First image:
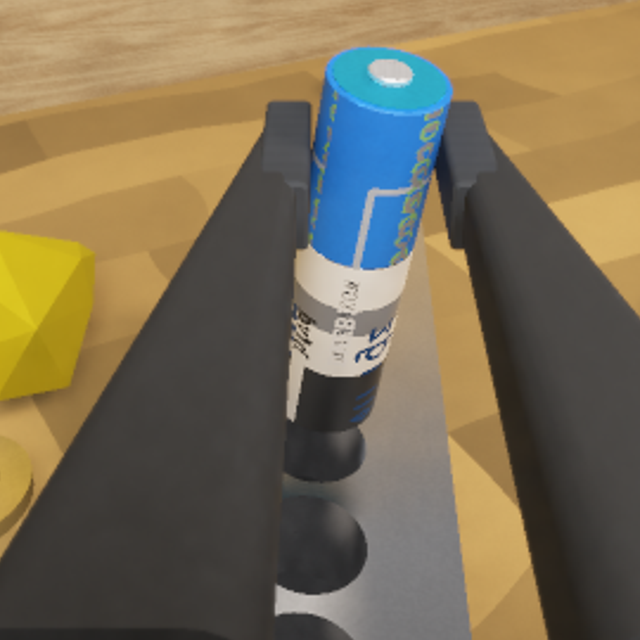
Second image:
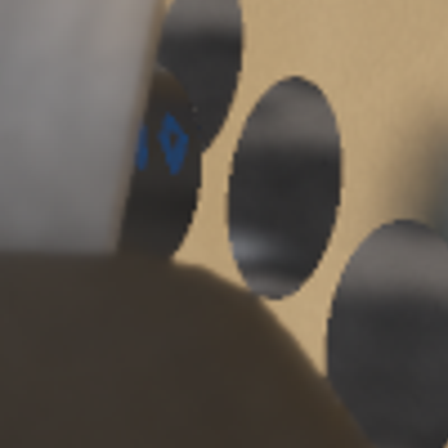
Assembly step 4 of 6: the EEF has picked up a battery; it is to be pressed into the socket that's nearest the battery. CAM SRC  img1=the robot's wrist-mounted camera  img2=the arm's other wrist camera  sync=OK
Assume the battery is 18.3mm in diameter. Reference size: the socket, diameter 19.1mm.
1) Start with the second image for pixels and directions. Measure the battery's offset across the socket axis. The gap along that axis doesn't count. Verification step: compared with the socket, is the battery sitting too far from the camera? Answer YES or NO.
NO

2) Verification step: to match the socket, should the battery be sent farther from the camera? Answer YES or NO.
YES

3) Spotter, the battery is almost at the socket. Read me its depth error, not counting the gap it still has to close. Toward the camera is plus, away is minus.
+1 mm

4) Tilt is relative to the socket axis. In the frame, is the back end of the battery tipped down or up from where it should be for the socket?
down

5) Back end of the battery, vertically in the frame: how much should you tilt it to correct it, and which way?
3.0°, up

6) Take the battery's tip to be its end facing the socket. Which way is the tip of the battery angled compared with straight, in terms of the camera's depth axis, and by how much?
Away from the camera, 8.5°

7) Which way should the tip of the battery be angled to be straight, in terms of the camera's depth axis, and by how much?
Toward the camera, 8.5°
